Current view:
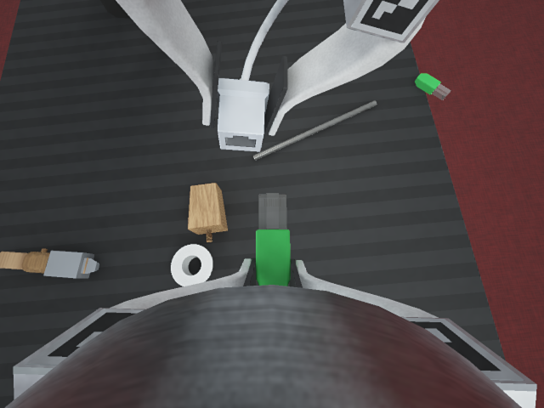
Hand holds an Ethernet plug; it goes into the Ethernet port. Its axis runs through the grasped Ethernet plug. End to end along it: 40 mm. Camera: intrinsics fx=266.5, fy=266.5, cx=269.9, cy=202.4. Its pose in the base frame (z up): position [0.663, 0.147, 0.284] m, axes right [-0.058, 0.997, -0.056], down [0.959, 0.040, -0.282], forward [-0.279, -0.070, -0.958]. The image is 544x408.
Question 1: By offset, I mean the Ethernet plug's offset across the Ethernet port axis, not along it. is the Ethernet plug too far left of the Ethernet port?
no
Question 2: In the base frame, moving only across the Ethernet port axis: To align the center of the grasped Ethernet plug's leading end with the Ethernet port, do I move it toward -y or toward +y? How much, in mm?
14.0 mm -y
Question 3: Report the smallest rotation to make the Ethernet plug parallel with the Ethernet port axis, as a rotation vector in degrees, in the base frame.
[0, -1, -2]
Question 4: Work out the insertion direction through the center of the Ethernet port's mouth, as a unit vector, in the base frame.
[-1.00, -0.03, 0.07]
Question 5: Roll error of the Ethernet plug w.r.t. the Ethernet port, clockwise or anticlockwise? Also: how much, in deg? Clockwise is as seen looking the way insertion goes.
7 deg anticlockwise
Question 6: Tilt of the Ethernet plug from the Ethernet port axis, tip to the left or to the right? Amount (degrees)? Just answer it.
2 deg left
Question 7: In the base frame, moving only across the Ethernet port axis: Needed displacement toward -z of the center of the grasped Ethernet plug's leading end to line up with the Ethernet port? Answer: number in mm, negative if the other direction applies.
-5.7
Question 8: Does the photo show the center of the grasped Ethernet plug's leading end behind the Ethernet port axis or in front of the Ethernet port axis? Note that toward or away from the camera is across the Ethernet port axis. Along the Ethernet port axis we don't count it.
Behind
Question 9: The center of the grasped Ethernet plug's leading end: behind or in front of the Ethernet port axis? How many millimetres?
4.0 mm behind
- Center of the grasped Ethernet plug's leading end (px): (272, 195)
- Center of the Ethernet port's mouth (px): (240, 142)
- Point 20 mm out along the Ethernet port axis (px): (238, 187)
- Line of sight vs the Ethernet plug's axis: 77 deg
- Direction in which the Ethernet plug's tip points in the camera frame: [-0.01, -0.98, 0.20]
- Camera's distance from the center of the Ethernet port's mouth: 11.8 cm
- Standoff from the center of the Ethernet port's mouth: 22.1 mm
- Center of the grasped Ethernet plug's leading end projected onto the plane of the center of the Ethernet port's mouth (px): (273, 148)
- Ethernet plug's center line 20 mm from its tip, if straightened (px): (271, 242)
